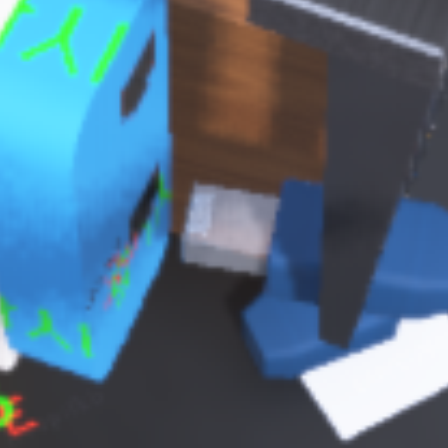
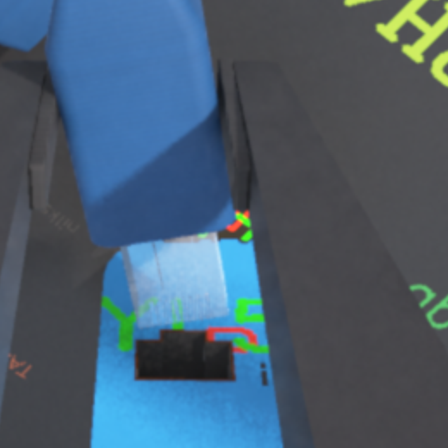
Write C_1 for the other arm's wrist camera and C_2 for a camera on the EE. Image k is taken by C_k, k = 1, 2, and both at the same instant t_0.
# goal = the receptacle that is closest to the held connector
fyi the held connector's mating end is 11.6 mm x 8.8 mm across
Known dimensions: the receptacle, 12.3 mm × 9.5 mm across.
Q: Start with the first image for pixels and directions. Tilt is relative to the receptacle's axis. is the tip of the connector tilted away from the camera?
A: no
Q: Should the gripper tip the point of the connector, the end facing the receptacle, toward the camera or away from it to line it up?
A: Away from it
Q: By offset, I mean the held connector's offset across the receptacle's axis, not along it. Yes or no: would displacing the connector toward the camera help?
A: Yes
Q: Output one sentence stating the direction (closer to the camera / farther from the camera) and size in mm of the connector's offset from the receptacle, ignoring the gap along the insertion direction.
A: The connector is 1.2 mm farther from the camera.
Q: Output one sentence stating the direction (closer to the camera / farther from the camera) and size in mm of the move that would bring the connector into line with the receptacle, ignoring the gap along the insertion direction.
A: Move it 1.2 mm closer to the camera.
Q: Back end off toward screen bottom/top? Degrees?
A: Toward screen top, 9°
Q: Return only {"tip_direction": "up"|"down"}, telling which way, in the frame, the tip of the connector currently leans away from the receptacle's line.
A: {"tip_direction": "down"}
